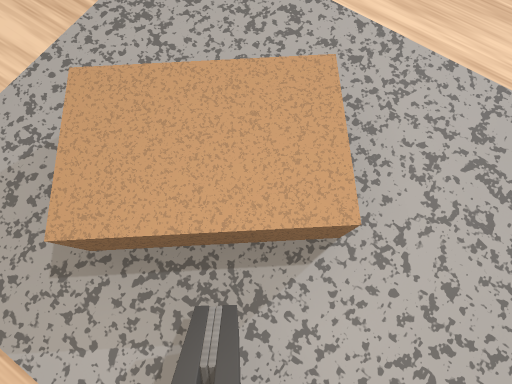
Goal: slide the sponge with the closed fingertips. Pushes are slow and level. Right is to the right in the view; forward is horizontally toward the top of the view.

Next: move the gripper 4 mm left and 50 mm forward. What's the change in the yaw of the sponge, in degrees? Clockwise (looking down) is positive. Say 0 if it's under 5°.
0
